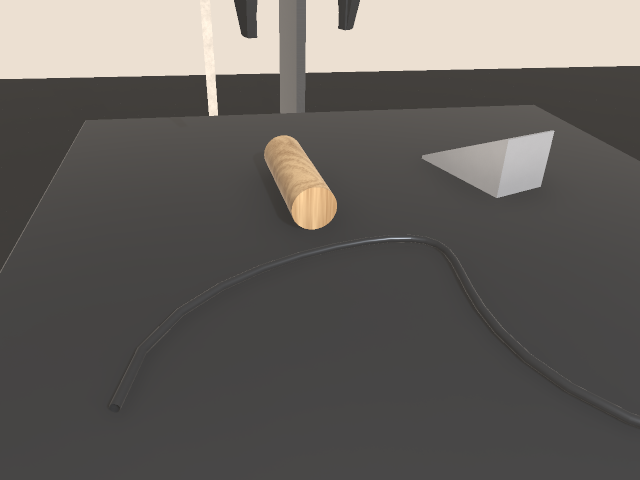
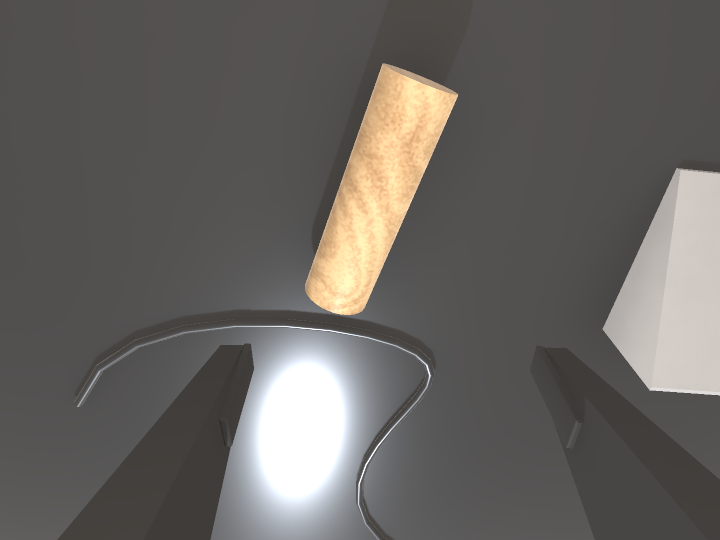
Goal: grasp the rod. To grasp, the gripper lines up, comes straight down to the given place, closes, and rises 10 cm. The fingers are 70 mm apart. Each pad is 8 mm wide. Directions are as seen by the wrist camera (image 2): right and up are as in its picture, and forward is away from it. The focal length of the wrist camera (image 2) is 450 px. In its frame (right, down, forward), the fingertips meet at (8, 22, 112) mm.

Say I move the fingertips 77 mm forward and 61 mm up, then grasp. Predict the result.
It slips out of the fingers as they lift.

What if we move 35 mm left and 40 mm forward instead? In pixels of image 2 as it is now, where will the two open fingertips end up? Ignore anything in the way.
(177, 333) and (384, 334)

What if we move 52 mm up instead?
(252, 147) and (532, 151)

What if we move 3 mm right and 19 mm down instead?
(264, 431) and (543, 433)

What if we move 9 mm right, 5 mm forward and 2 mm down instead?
(291, 358) and (558, 361)

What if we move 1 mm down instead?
(252, 361) and (532, 363)

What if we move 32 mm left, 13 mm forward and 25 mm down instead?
(149, 435) and (401, 437)

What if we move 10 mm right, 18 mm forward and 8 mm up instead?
(301, 317) and (541, 319)
